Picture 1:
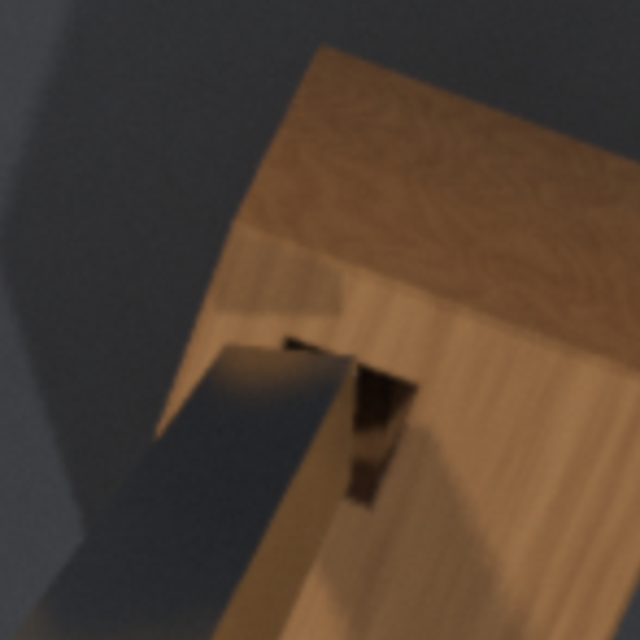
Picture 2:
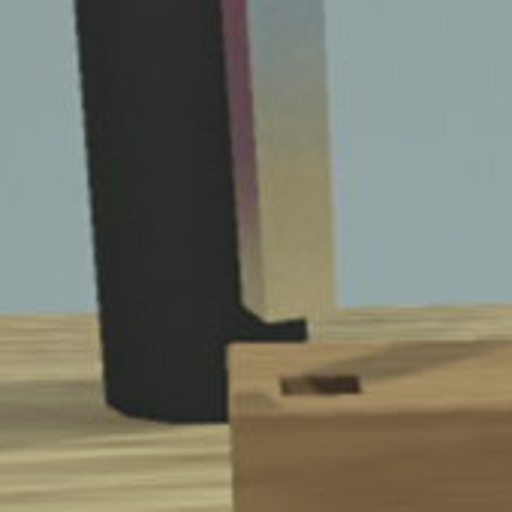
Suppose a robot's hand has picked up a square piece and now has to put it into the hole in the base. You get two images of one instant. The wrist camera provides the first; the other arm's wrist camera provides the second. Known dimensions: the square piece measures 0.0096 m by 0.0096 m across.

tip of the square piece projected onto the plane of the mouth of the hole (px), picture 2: (291, 392)
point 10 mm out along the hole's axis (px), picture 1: (316, 472)
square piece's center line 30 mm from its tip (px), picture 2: (275, 69)
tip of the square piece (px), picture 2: (289, 308)
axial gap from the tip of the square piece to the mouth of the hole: 11.4 mm
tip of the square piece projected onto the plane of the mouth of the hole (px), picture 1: (304, 360)
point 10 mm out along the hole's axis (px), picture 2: (319, 313)
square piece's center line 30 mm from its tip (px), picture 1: (202, 562)
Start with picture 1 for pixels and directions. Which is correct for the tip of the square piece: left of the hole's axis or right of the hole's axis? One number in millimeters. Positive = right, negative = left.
-3.2
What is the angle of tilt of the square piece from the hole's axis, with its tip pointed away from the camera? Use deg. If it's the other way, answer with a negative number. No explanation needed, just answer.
2
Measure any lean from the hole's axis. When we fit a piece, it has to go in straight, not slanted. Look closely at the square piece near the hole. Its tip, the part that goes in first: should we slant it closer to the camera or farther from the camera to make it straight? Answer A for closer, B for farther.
A
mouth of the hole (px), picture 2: (320, 384)
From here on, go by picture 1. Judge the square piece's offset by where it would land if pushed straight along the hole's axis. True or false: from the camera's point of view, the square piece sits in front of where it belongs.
True
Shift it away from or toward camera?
Away
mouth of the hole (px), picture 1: (329, 423)
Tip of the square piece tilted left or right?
Right
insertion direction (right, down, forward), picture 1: [0.09, -0.32, 0.94]
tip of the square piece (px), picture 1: (287, 412)
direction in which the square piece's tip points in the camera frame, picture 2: [0.01, 0.90, 0.44]
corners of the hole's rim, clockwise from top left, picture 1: (286, 337), (419, 386), (370, 507), (240, 459)
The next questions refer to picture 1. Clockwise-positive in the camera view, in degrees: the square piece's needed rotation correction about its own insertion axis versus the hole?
17°
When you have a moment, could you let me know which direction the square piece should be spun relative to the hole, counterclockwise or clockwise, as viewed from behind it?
Clockwise
